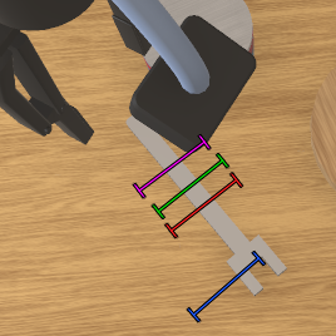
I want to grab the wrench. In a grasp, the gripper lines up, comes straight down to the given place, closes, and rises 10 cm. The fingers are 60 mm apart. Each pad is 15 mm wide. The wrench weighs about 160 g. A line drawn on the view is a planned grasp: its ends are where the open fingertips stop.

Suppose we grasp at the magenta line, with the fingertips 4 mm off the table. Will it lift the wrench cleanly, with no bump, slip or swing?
Yes
